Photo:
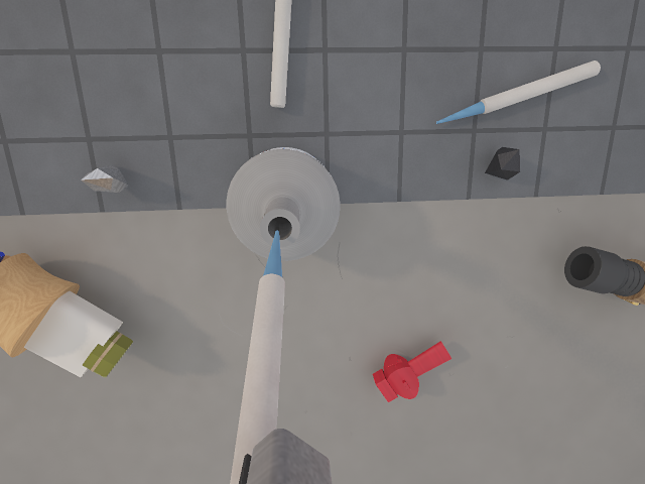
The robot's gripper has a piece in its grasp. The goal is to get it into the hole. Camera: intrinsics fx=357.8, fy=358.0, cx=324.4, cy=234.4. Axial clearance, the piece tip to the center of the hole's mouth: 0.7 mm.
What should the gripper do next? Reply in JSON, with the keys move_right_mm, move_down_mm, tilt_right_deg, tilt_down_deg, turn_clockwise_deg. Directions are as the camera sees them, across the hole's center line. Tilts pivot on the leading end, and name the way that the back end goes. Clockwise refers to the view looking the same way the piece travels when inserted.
{"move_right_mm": 1.1, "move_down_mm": -1.2, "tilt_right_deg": 1, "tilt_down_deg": -21, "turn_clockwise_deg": 0}

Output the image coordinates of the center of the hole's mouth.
x=280, y=228

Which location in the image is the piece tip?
x=277, y=231

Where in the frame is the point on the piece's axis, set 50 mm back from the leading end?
x=267, y=333

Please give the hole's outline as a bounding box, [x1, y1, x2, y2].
[267, 216, 292, 240]

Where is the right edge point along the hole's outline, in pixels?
x=292, y=228

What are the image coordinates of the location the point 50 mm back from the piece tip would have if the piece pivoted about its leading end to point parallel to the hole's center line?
x=267, y=279

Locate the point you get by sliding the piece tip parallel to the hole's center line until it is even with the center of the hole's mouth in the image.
x=277, y=231
